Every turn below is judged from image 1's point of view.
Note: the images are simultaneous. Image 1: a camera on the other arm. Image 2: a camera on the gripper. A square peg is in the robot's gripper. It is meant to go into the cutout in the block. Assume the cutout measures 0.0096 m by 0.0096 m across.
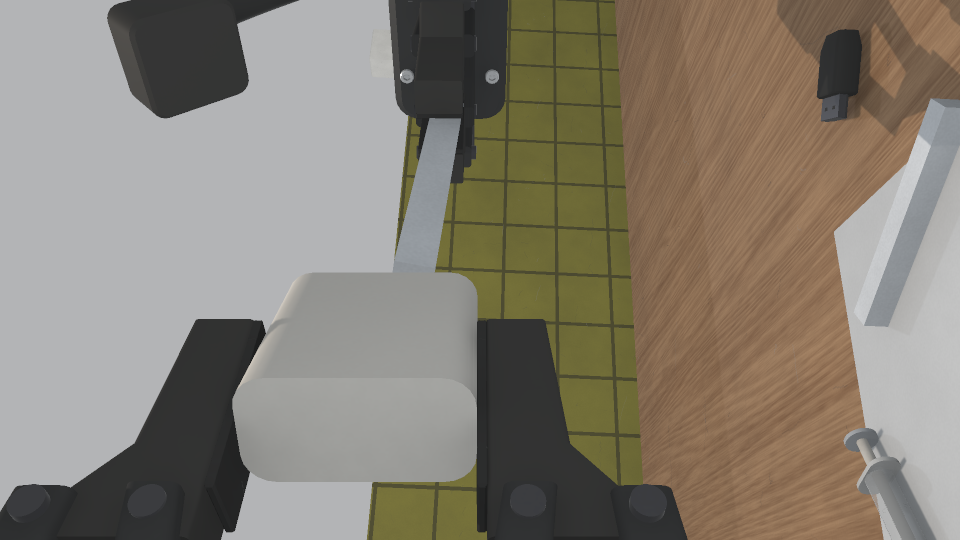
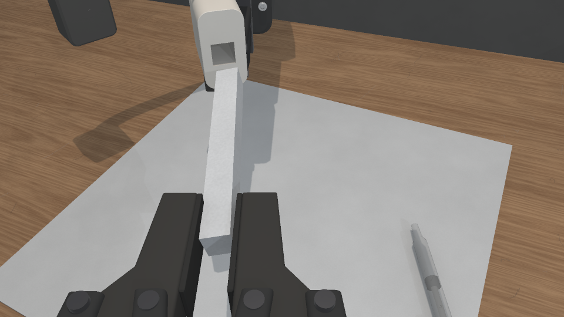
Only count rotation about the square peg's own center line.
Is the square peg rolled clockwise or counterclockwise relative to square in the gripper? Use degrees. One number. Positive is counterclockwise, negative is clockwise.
-10
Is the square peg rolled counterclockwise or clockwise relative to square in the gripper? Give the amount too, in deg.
Clockwise, 10 degrees
